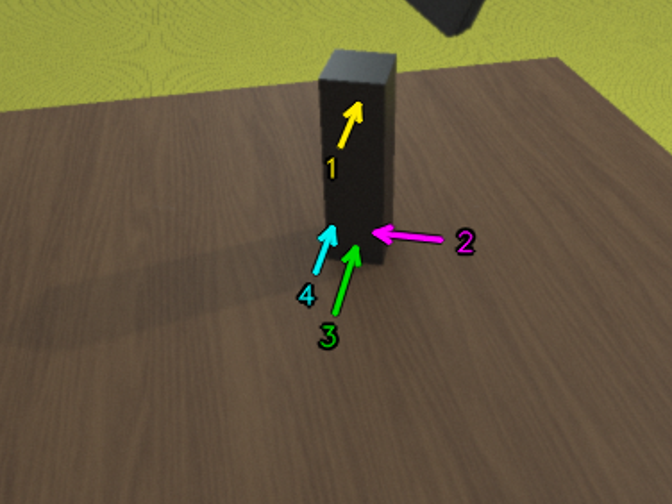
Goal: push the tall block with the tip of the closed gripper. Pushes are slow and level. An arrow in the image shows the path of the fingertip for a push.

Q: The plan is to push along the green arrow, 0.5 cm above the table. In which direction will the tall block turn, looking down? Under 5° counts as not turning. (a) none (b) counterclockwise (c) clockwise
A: a
